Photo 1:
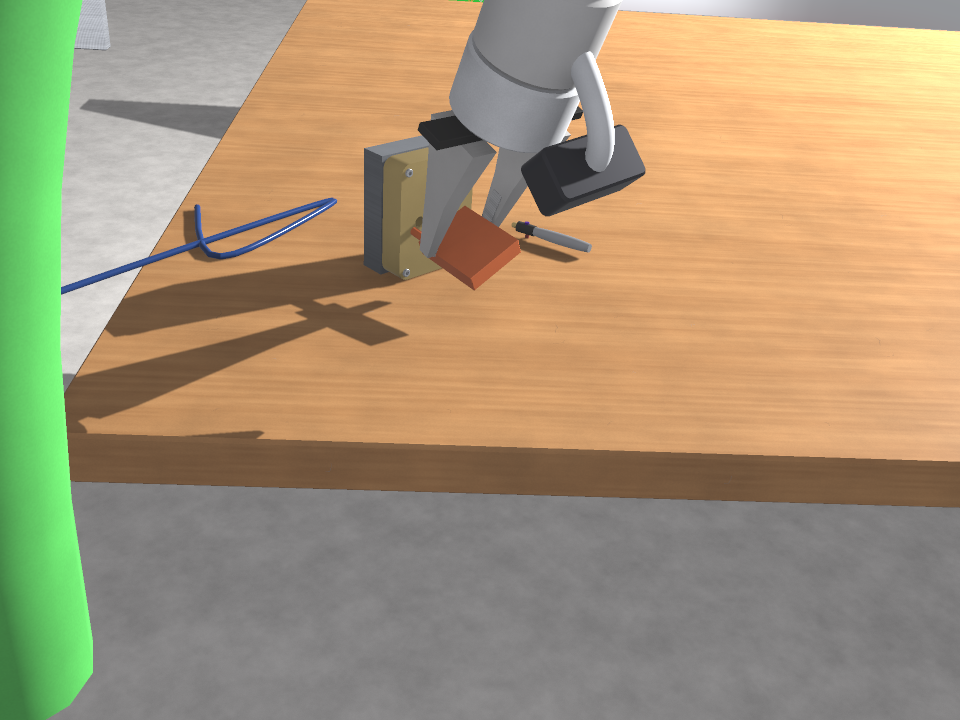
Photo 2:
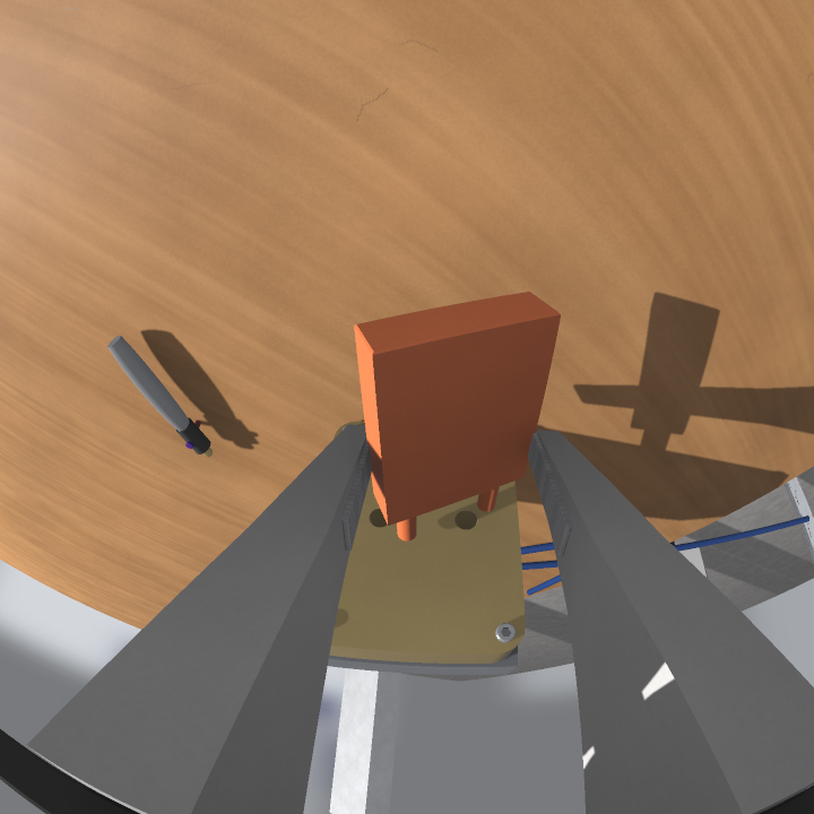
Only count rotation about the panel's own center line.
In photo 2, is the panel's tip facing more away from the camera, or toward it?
away
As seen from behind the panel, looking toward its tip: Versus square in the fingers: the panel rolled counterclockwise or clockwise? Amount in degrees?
counterclockwise, 26°
